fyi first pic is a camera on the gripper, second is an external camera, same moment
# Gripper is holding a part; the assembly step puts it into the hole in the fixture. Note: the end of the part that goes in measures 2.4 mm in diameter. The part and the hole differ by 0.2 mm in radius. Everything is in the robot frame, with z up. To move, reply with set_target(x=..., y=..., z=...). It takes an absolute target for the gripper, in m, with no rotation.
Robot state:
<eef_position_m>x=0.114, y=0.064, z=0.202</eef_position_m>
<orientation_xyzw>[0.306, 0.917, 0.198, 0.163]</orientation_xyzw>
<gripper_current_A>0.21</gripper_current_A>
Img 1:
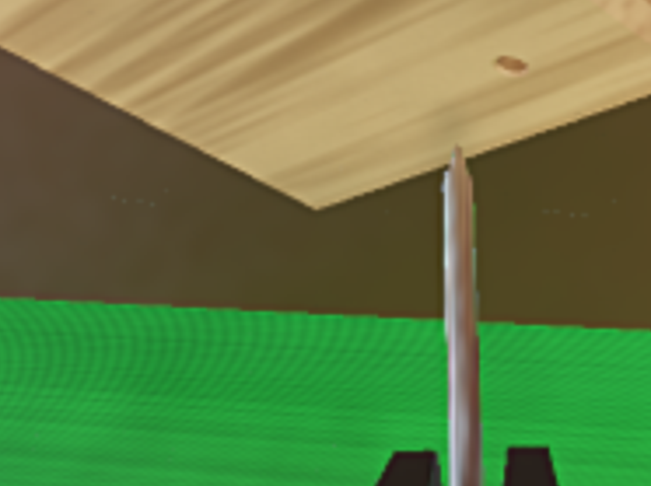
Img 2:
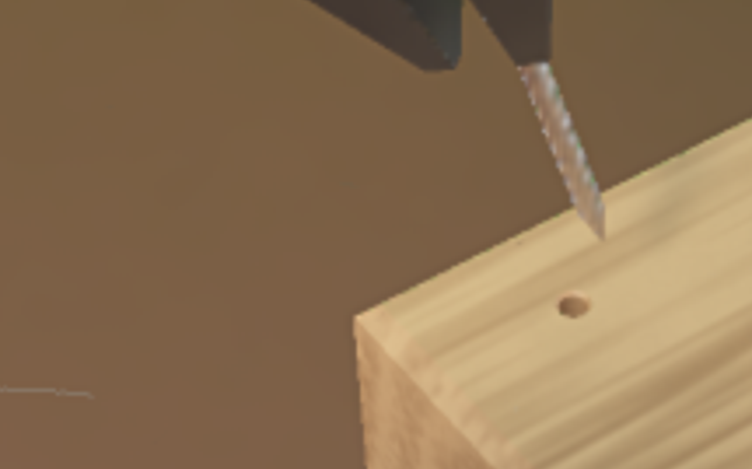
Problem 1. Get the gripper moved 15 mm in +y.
set_target(x=0.114, y=0.079, z=0.202)
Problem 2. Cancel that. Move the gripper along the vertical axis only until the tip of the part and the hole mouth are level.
set_target(x=0.114, y=0.064, z=0.193)
